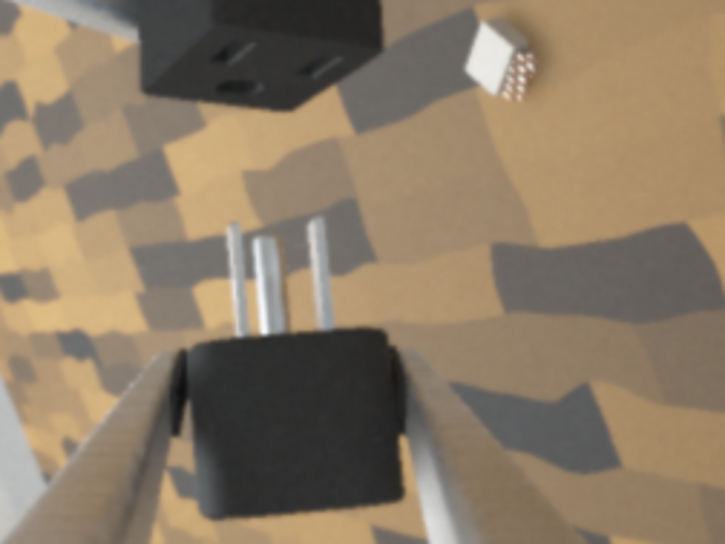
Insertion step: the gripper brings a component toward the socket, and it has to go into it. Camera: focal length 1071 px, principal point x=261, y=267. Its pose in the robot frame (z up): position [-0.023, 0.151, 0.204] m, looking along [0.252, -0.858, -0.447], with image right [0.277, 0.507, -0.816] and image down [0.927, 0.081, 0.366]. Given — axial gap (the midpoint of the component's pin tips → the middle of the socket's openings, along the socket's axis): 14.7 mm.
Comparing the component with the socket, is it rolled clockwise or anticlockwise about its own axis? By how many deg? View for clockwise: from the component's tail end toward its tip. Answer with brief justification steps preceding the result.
Across its tip, its midline runs from x=227, y=232 to x=315, y=226
Matched to the socket, that would run from x=231, y=229 to x=310, y=230
So it's rolled about 22° anticlockwise
So: anticlockwise, 22°

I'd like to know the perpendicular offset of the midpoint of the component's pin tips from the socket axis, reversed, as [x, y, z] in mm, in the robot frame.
[-12.8, 23.8, 12.3]

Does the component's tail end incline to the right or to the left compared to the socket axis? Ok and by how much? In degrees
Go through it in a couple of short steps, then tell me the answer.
Tip at x=271, y=229
30 mm back along its center line: x=289, y=419
If it were straight, that would be at x=279, y=420
The difference has a component of 9.5 px to the right
At about 6.51 px/mm, that's 9.5 / 6.51 = 1.5 mm
Its tail end leans asin(1.5 / 30) = 3° that way, so its tip points to the left
So: right, 3°

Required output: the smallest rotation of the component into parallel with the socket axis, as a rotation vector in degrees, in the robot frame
[1, -3, 0]

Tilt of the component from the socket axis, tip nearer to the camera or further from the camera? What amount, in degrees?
nearer, 1°

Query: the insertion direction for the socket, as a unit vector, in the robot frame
[-0.88, -0.26, -0.41]

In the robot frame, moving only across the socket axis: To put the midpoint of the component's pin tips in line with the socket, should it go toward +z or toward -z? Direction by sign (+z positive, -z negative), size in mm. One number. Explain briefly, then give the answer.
Move to the right ≈ -1.1 mm, along [0.24, 0.51, -0.83]
Move further from the camera ≈ -29.7 mm, along [0.42, -0.82, -0.39]
z: -1.1 × -0.83 + -29.7 × -0.39 = 12.5 mm
So: +12.5

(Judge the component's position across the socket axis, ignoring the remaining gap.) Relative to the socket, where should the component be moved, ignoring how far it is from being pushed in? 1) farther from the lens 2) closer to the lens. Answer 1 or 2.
2

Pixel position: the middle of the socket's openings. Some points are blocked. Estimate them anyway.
x=257, y=73

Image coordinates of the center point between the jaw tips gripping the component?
x=287, y=369

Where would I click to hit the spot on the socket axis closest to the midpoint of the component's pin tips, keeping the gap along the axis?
x=262, y=180

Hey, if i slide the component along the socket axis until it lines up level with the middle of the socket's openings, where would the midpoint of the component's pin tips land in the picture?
x=267, y=140
